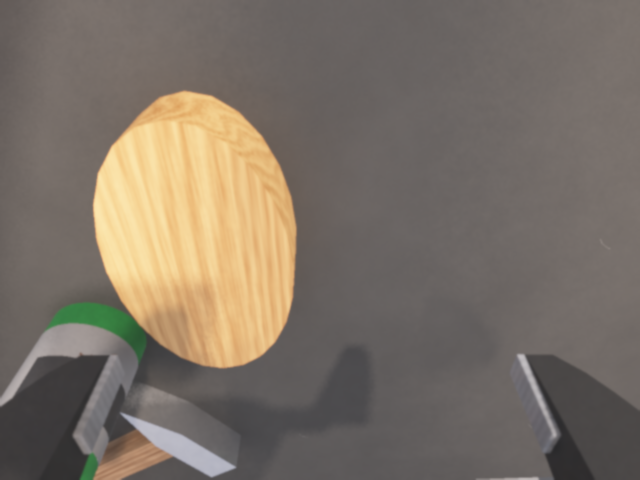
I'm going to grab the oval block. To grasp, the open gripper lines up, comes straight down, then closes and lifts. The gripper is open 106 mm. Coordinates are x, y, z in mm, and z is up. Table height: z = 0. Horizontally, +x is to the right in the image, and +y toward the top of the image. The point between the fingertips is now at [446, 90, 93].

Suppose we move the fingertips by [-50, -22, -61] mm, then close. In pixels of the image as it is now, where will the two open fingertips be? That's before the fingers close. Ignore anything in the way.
[66, 276] and [324, 277]

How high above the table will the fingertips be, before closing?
33 mm

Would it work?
No
